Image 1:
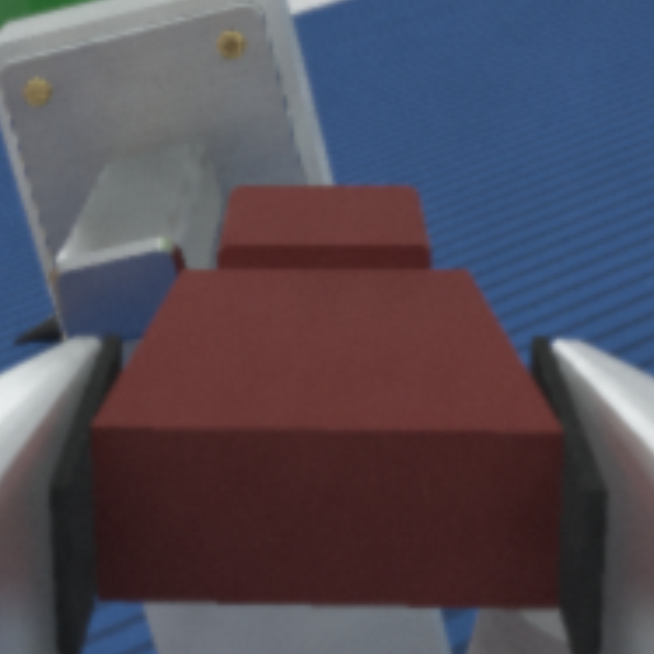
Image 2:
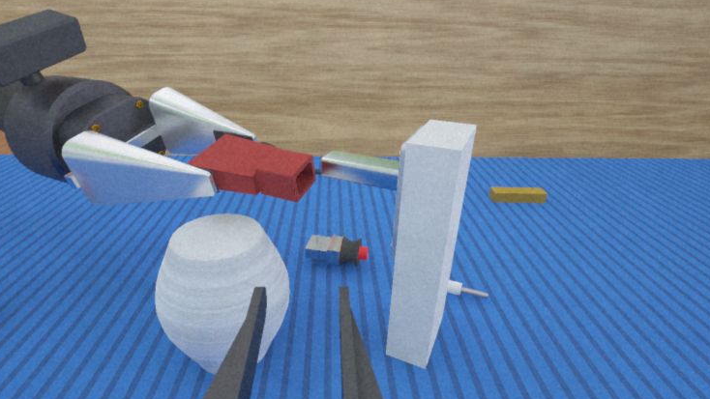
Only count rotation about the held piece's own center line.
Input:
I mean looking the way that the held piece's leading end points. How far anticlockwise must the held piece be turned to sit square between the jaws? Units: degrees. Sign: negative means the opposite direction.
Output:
0

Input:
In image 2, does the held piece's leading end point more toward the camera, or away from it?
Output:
toward
